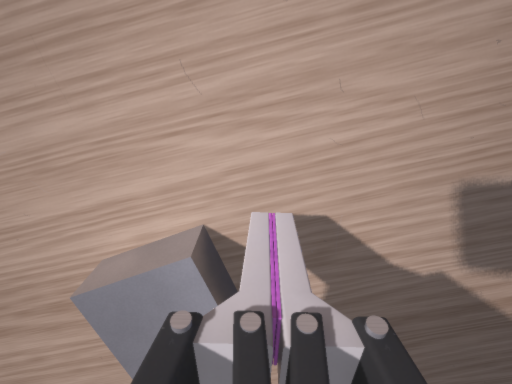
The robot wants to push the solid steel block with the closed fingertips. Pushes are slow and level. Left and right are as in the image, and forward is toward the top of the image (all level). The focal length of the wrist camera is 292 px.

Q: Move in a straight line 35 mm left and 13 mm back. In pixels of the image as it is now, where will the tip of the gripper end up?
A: (179, 264)

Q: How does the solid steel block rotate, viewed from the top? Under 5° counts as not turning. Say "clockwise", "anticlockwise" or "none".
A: anticlockwise

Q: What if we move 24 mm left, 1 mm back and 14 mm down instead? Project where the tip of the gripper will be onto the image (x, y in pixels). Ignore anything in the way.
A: (211, 220)

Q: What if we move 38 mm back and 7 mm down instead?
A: (268, 301)

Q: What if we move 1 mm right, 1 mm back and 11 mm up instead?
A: (275, 253)
